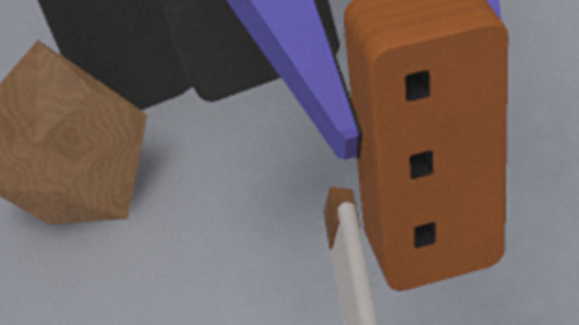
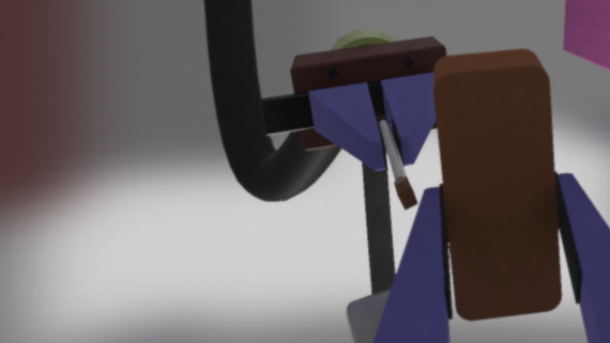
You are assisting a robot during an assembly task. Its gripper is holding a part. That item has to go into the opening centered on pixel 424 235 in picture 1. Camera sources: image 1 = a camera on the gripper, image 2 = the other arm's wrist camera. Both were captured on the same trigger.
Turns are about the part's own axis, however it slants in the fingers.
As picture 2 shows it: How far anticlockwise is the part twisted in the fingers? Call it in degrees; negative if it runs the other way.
17

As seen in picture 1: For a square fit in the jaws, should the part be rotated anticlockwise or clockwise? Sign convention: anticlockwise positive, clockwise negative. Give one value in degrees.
17

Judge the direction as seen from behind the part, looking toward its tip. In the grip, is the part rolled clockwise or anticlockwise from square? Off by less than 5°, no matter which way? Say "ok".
clockwise

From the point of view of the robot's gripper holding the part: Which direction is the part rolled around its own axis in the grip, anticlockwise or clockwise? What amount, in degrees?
clockwise, 17°
